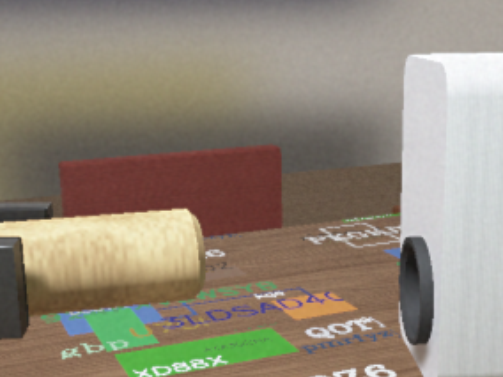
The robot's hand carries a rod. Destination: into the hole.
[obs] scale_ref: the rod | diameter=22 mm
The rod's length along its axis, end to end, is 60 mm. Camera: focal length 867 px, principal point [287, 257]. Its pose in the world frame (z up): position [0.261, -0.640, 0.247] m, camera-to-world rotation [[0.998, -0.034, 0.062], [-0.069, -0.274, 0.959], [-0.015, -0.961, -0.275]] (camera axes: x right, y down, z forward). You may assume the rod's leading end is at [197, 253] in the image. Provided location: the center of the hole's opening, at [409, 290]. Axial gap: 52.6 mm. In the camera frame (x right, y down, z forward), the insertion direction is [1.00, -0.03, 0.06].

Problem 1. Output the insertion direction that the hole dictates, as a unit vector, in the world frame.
[1.00, 0.00, 0.00]
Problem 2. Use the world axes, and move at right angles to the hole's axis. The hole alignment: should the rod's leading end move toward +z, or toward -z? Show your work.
Move toward the bottom of the picture ≈ 11.0 mm, along [0.00, -0.29, -0.96]
Move away from the viewer ≈ 3.6 mm, along [0.00, 0.96, -0.29]
z: 11.0 × -0.96 + 3.6 × -0.29 = -11.6 mm
Answer: -z
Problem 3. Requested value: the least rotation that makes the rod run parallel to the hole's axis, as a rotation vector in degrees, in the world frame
[0, -1, -14]
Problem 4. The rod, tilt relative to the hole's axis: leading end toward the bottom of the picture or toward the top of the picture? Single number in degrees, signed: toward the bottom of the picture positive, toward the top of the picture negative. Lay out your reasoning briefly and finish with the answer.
Leading end at [197, 253]
30 mm back along its center line: [71, 264]
If it were straight, that would be at [72, 257]
The difference has a component of 7.8 px toward the bottom of the picture
At about 4.21 px/mm, that's 7.8 / 4.21 = 1.9 mm
Its tail end leans asin(1.9 / 30) = 4° that way, so its leading end points toward the top of the picture
Answer: -4
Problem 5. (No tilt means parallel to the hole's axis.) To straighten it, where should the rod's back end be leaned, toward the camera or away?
It should be leaned away from the camera.
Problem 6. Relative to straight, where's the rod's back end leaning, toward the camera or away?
It's leaning toward the camera.
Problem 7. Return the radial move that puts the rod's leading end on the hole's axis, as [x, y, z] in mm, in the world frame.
[0.0, 0.2, -11.6]
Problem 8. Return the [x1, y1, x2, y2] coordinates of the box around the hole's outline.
[400, 246, 418, 334]
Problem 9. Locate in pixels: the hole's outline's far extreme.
[400, 289]
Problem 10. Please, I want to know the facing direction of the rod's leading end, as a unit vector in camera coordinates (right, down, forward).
[0.95, -0.09, 0.30]
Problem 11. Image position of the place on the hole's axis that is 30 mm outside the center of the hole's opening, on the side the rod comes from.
[290, 294]
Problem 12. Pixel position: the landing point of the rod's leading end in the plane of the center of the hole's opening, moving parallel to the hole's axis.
[410, 246]
